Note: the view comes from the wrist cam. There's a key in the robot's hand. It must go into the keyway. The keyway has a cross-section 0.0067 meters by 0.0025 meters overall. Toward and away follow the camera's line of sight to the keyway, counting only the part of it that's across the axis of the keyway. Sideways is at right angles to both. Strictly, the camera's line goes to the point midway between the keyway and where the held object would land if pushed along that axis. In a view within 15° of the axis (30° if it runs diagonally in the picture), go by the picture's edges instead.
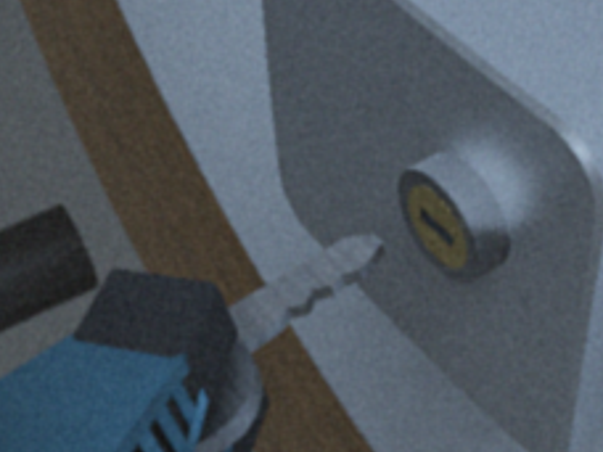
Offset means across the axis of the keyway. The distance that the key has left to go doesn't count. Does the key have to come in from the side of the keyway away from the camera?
No
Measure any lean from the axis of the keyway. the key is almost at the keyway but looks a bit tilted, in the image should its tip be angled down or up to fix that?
its tip should be angled down.
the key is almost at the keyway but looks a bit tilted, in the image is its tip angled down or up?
its tip is angled up.
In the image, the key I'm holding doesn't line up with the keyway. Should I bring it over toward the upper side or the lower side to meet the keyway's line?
lower
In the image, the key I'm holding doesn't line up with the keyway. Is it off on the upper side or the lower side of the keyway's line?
upper
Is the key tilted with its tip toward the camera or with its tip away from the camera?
It's tilted 5° with its tip toward the camera.
